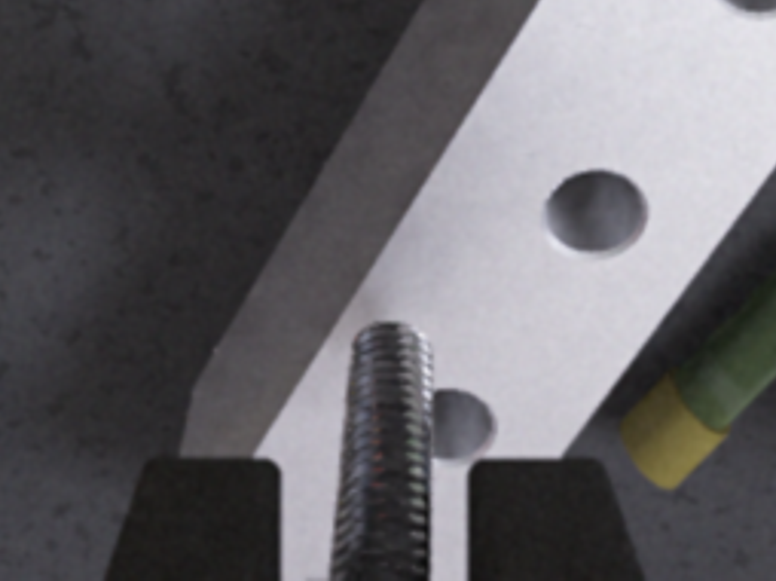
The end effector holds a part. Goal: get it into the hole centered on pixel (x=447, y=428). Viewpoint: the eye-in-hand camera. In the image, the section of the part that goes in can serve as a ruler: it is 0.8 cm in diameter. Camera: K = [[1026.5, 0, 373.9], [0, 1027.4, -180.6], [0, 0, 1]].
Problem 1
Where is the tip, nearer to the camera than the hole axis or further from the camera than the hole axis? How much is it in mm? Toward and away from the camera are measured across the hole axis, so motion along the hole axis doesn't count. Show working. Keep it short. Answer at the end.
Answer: Tip at [391, 352], hole at [447, 428]
Gap along the axis ≈ 5.4 mm
Pushed straight in, it lands at [390, 309]
Its miss has a component of 121.4 px nearer to the camera
Scale that way ≈ 7.94 px/mm
Offset = 121.4 / 7.94 = 15.3 mm
Answer: nearer, 15.3 mm
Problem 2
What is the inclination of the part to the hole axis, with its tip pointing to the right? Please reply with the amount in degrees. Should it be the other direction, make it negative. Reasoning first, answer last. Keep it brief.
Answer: Tip at [391, 352]
20 mm back along its center line: [381, 557]
If it were straight, that would be at [395, 557]
The difference has a component of 13.7 px to the left
At about 13.16 px/mm, that's 13.7 / 13.16 = 1.0 mm
Its back end leans asin(1.0 / 20) = 3° that way, so its tip points to the right
Answer: 3
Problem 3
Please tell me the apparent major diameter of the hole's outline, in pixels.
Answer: 91 px
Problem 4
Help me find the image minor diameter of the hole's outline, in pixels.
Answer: 72 px
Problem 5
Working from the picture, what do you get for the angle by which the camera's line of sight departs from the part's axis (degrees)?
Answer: 44 deg
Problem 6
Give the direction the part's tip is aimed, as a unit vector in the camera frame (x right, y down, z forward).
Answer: [0.05, -0.28, 0.96]
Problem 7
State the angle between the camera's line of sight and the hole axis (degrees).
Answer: 47 deg
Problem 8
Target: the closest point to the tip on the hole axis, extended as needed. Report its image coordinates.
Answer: [450, 475]
